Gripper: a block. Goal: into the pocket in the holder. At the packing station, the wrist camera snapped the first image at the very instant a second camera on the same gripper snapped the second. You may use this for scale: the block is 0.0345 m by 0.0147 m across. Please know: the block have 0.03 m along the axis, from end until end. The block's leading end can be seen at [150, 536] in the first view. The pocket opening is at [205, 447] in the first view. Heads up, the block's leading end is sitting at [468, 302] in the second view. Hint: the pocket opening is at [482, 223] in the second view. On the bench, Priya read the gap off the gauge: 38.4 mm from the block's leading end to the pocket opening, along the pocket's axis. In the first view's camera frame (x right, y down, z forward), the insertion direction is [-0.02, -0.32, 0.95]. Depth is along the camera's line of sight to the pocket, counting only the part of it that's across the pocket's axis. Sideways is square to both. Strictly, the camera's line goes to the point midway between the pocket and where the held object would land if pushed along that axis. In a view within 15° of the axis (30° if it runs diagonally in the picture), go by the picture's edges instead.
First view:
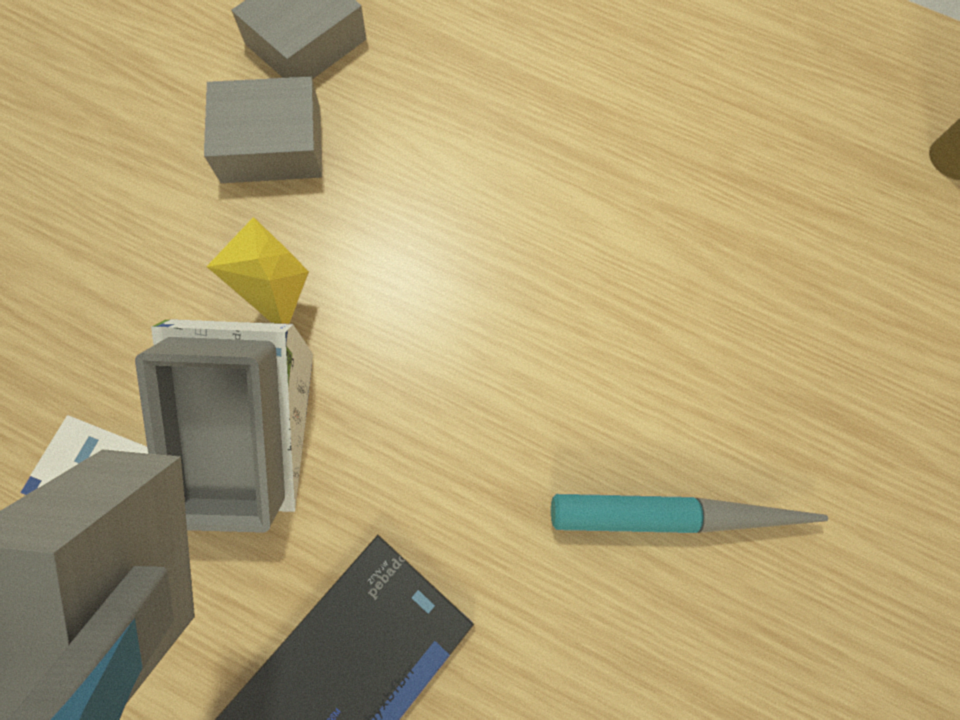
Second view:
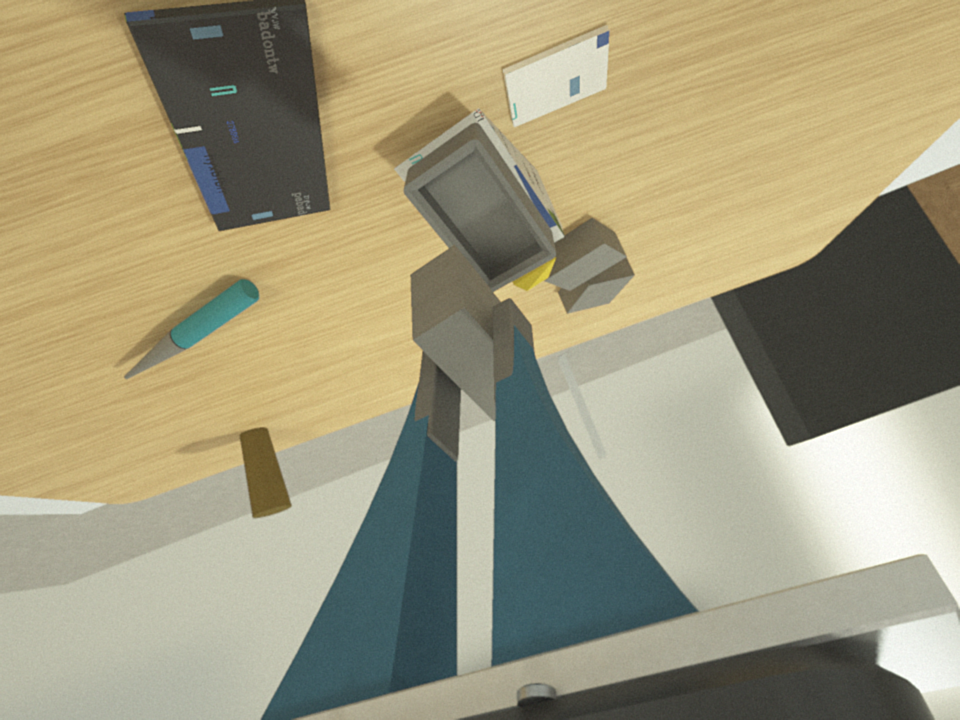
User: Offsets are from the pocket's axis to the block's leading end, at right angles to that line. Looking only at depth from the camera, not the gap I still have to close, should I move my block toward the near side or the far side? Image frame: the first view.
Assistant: Toward the far side.
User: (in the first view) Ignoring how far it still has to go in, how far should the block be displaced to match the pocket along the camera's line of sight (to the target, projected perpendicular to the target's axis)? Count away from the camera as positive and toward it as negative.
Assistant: +4 mm
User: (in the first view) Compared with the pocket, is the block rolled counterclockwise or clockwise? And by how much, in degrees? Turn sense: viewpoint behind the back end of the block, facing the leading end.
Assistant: clockwise, 0.6 degrees
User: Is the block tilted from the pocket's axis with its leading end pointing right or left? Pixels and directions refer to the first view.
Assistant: right
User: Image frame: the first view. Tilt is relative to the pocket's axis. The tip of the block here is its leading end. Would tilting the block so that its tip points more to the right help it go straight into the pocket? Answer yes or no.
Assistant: no
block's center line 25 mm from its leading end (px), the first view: [46, 630]
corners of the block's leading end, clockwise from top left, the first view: [102, 448], [180, 456], [195, 616], [123, 608]
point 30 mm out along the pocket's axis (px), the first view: [144, 515]
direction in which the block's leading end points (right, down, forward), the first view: [0.08, -0.28, 0.96]
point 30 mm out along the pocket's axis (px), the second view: [482, 274]
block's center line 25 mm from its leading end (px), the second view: [478, 357]
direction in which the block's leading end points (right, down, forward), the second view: [-0.10, -0.63, 0.77]
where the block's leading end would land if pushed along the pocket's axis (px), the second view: [470, 234]
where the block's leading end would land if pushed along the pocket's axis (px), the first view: [227, 444]
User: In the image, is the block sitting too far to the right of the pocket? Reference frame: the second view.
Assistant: No
